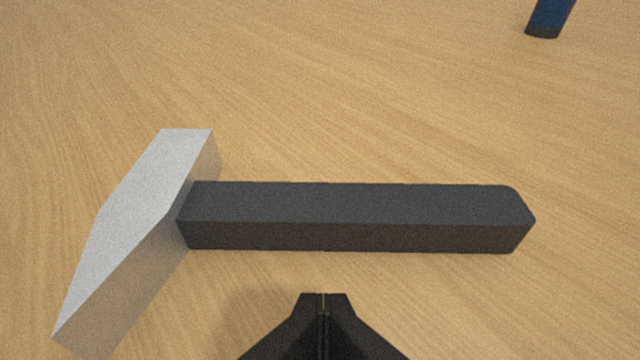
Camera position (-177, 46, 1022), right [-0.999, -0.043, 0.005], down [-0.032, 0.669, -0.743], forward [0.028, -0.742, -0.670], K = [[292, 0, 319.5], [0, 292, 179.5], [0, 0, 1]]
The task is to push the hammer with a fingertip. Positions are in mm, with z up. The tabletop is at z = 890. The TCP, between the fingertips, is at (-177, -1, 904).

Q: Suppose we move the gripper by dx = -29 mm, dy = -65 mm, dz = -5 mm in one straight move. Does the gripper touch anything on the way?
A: Yes.

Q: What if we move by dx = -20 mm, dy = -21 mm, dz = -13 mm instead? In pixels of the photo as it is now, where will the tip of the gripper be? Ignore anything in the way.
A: (365, 291)

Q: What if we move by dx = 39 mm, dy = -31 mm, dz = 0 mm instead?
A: (242, 251)

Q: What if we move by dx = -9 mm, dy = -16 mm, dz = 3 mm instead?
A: (346, 281)
